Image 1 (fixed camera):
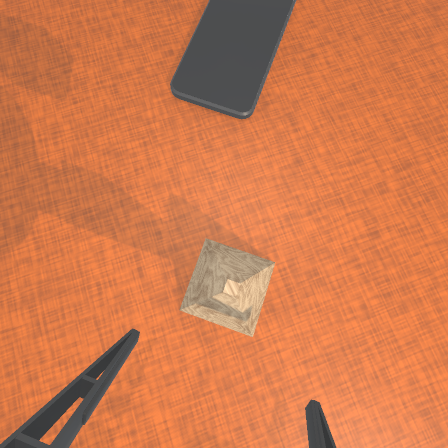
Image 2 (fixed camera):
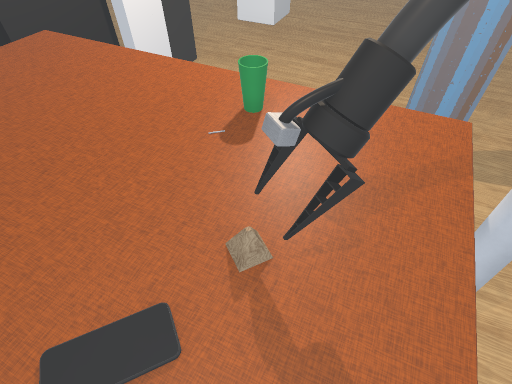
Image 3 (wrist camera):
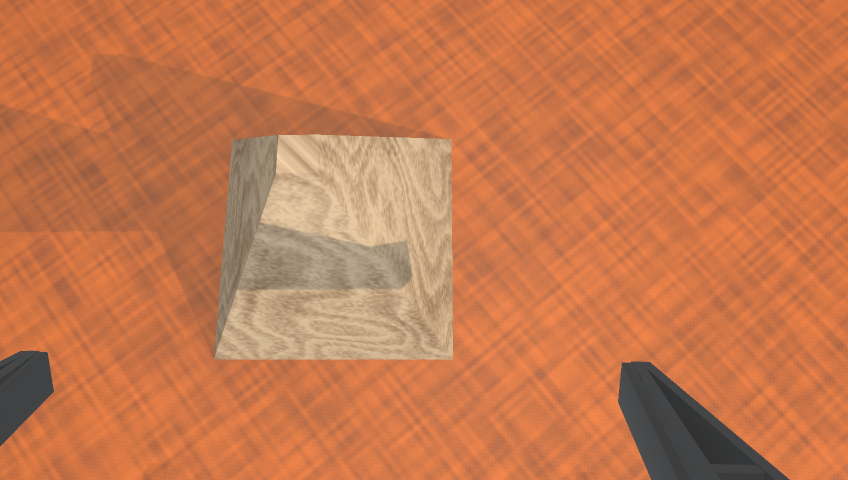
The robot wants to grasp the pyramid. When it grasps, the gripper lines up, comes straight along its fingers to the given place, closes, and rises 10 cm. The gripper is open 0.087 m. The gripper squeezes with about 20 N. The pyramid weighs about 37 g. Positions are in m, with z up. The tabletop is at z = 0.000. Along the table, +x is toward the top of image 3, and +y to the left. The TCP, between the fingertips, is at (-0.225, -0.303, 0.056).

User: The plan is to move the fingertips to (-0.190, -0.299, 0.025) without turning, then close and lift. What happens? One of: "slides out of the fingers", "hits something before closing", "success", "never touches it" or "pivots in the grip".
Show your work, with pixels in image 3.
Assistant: Open fingertips: (129, 221) and (550, 227)
Their height above the table: 0.025 m
Way in: clear.
The fingers overlap it by 0.017 m from their tips.
Width at the pads: 0.033 m
Once gripped, the pads press on it about 25° from head-on.
Weight: about 37 g
Center of mass: (328, 224)
The pads can hold that.
Answer: success
